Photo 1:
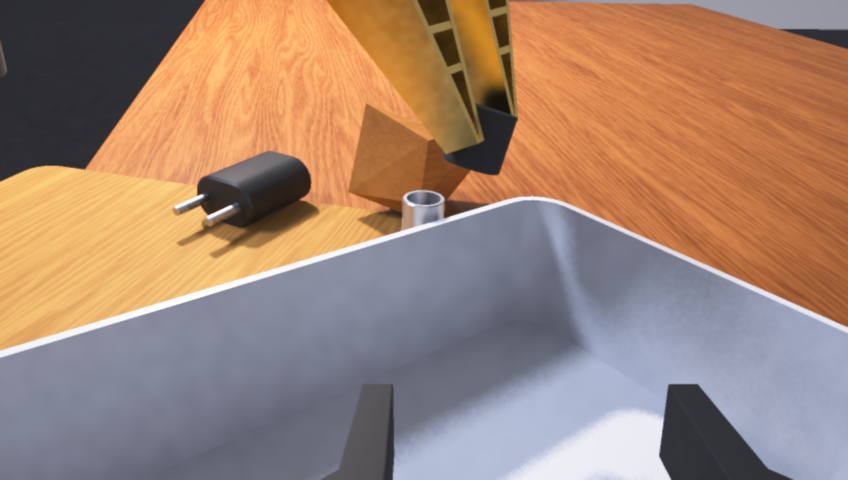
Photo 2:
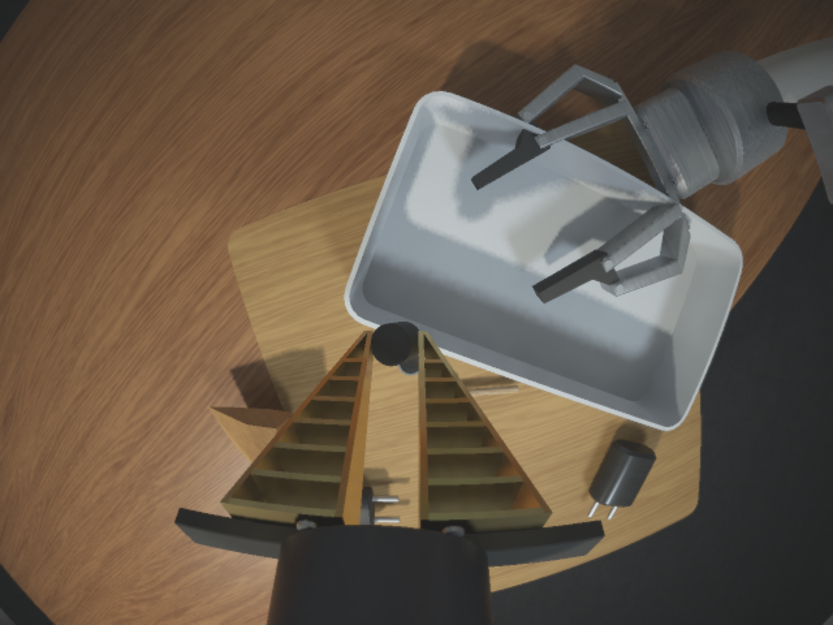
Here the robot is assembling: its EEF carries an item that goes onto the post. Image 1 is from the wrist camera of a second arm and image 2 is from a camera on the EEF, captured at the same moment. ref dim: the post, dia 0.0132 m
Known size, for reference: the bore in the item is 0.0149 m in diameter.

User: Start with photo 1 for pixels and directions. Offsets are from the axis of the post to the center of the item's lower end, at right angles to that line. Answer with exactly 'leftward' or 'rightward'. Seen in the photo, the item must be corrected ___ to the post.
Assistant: leftward

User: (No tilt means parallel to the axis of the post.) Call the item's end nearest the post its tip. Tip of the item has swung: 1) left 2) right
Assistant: 1

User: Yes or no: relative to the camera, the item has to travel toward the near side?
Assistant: No

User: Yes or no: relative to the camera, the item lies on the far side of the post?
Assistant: No

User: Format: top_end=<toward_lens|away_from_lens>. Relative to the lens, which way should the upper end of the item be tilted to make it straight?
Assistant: top_end=toward_lens

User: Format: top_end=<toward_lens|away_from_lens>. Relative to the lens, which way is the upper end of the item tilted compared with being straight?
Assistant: top_end=away_from_lens

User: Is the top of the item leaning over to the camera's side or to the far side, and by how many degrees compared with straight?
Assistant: To the far side, 12 degrees.
